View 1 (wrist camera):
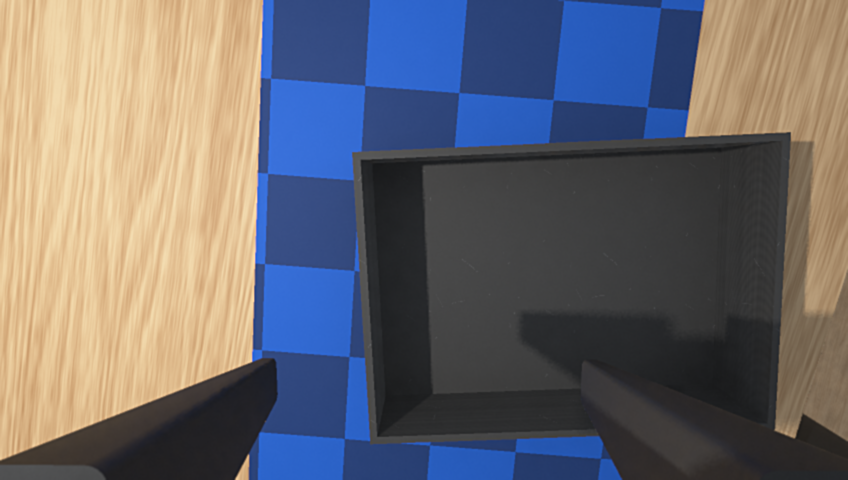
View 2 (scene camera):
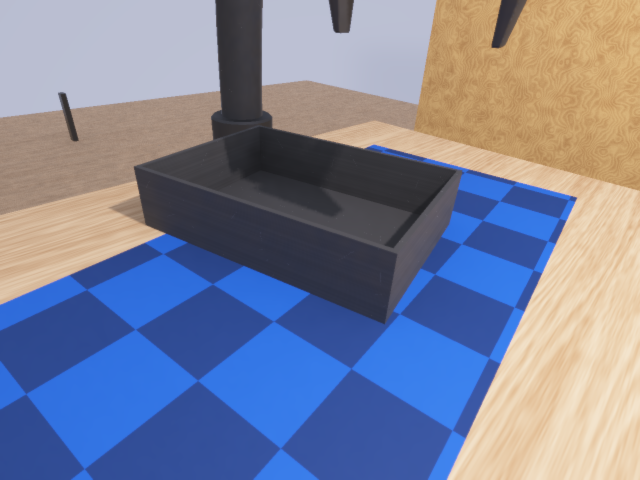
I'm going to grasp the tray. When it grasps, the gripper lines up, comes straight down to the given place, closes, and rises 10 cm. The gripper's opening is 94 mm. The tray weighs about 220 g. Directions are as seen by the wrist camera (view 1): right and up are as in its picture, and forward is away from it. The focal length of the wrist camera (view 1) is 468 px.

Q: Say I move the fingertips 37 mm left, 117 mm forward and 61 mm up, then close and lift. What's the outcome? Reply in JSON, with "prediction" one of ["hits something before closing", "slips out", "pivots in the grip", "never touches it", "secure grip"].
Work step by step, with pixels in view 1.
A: Open fingertips: (276, 207) and (444, 207)
Their height above the table: 29 mm
Way in: clear.
The fingers overlap it by 24 mm from their tips.
Width at the pads: 4 mm
Once gripped, the pads press on it head-on.
Weight: about 220 g
Center of mass: (552, 281), 118 mm horizontally from the middle of where it's gripped
The pads can hold that.
Answer: {"prediction": "secure grip"}

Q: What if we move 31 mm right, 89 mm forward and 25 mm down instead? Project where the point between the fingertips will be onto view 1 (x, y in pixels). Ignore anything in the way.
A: (488, 377)

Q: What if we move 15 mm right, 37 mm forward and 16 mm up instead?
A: (466, 310)
